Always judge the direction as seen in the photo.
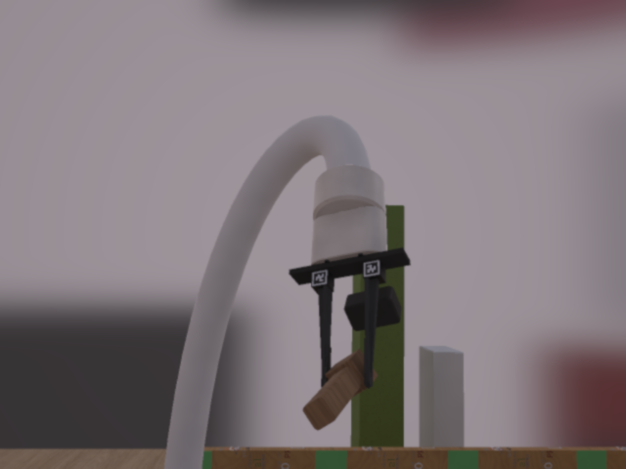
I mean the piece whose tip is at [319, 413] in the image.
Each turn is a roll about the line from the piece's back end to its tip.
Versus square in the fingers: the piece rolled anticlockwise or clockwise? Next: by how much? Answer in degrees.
anticlockwise, 23°

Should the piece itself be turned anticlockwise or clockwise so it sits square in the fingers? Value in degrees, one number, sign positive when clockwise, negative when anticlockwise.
23
